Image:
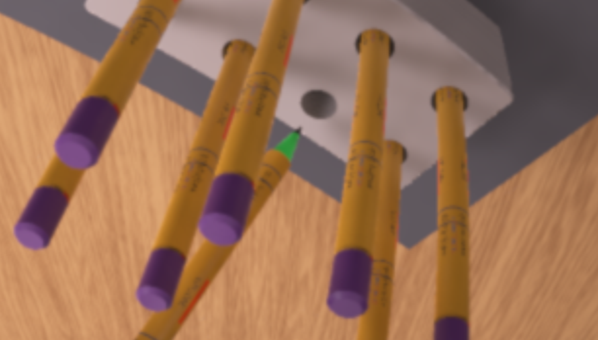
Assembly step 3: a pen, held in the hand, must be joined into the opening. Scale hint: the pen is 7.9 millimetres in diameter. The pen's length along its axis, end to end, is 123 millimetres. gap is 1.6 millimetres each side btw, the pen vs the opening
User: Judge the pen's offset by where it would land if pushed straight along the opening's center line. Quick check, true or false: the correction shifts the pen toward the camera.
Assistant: True

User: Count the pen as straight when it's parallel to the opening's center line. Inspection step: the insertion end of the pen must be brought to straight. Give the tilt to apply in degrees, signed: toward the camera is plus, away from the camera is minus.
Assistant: -11°

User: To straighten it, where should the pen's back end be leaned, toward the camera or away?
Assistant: It should be leaned toward the camera.

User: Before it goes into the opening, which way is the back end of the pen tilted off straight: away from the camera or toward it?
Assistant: The back end is tilted 11° away from the camera.

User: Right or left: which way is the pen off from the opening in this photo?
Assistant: It's off to the left.

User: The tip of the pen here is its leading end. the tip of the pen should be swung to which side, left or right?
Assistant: left

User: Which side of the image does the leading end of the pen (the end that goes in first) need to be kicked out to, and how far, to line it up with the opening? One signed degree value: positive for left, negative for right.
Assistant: 17°

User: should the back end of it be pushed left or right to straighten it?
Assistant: right
